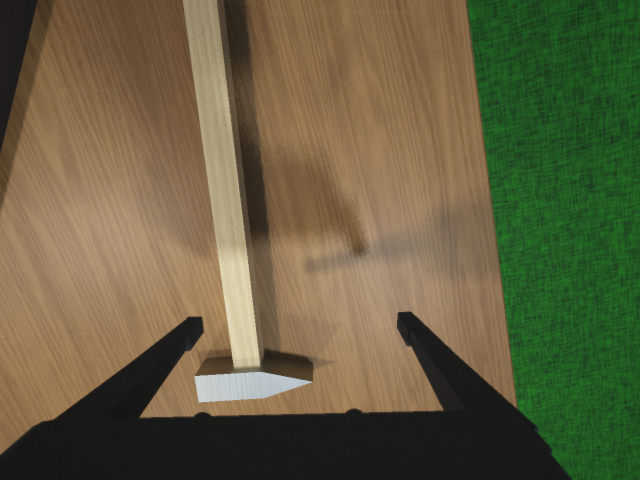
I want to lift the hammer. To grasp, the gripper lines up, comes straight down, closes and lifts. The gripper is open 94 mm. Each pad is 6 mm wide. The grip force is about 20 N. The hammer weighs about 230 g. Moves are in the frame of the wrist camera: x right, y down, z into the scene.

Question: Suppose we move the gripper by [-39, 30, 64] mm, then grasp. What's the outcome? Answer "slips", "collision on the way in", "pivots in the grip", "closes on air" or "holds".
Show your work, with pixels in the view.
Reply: Open fingertips: [183, 341] and [318, 338]
Their height above the table: 6 mm
Way in: clear.
The fingers overlap it by 9 mm from their tips.
Width at the pads: 18 mm
Once gripped, the pads press on it head-on.
Weight: about 230 g
Center of mass: [244, 350], 6 mm horizontally from the middle of where it's gripped
The pads can hold that.
Answer: holds

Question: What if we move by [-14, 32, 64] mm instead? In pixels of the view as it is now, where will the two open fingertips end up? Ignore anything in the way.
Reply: [218, 344] and [353, 341]

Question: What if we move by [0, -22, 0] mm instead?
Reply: [203, 279] and [396, 275]

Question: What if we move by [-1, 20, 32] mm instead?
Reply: [222, 343] and [381, 339]

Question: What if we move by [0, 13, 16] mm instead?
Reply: [214, 340] and [389, 336]

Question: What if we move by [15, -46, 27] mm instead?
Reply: [248, 231] and [411, 228]

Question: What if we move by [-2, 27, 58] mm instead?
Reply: [233, 340] and [371, 337]

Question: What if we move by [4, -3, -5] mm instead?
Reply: [208, 320] and [408, 316]
